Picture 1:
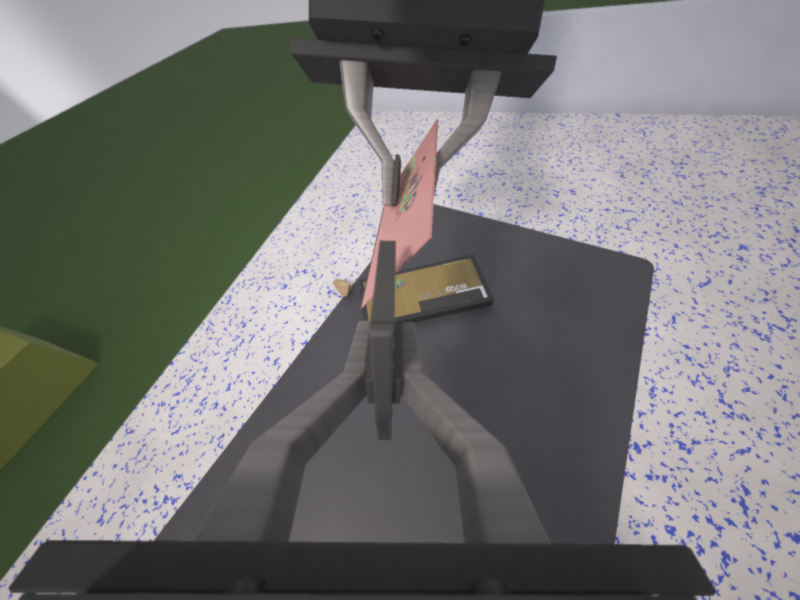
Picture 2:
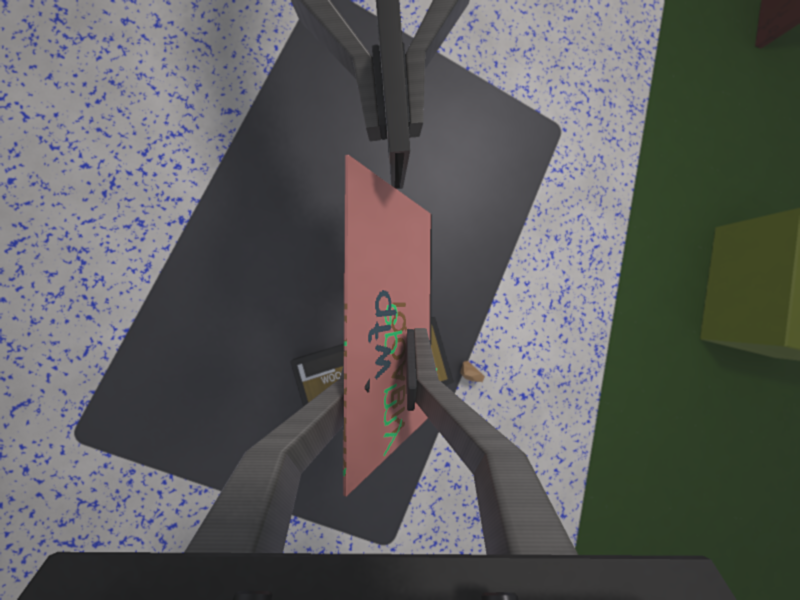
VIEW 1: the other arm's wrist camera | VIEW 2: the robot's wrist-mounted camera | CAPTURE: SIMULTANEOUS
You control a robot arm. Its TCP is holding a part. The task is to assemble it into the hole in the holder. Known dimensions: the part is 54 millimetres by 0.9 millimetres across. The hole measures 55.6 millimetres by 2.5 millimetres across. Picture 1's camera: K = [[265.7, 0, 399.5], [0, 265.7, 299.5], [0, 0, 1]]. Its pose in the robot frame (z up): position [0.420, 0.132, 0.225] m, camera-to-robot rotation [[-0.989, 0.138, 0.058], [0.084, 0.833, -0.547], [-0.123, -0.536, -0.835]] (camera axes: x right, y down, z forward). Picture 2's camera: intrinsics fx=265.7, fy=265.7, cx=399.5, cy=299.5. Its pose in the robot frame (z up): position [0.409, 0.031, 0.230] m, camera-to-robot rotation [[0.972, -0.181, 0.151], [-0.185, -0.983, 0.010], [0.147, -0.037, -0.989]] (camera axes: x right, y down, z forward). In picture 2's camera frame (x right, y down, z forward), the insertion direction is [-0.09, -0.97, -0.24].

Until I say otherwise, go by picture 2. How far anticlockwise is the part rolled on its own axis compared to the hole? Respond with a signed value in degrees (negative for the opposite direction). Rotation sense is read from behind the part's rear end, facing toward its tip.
30

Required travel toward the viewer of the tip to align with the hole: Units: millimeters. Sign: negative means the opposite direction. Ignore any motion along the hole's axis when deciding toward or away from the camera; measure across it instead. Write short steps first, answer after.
Picture 2: tip at (400,192), hole at (398,175)
Picture 1: tip at (388,279), hole at (388,306)
Let g be the gap along the axis, d the offset away from picture 2's camera, and s the offset to the right in picture 2
s ≈ 0.1 mm
In picture 2 it looks 5.2 mm out along the axis: 0.98 g + 0.19 d = 5.2
In picture 1 it looks 10.6 mm out along the axis: 0.69 g - 0.72 d = 10.6
Solving: g = 6.9 mm, d = -8.1 mm
=> -8.1

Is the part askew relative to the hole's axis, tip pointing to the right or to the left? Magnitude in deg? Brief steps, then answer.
Tip at (400,192)
50 mm back along its center line: (399,339)
If it were straight, that would be at (411,330)
The difference has a component of 12.5 px to the left
At about 2.76 px/mm, that's 12.5 / 2.76 = 4.5 mm
Its rear end leans asin(4.5 / 50) = 5° that way, so its tip points to the right
=> 5 degrees right

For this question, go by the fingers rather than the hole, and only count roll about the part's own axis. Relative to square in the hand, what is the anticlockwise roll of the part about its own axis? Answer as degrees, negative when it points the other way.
30

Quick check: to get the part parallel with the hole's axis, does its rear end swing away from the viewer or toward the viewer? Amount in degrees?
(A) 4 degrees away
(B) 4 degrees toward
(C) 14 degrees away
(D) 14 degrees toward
C

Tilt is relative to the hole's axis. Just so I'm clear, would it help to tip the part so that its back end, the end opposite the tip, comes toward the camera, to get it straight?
No
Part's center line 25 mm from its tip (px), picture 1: (396,235)
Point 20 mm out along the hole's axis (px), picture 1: (389,275)
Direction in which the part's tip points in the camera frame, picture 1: [-0.11, 0.82, -0.56]
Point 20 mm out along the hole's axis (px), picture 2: (403,232)
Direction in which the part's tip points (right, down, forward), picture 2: [0.01, -1.00, 0.00]
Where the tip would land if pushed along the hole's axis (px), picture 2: (398,170)
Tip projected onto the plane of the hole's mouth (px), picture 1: (388,290)

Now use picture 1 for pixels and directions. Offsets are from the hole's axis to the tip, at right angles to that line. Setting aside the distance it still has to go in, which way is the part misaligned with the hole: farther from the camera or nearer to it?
Nearer

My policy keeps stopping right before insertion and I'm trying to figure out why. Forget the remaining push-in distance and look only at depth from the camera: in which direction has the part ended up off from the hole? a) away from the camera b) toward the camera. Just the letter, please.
b
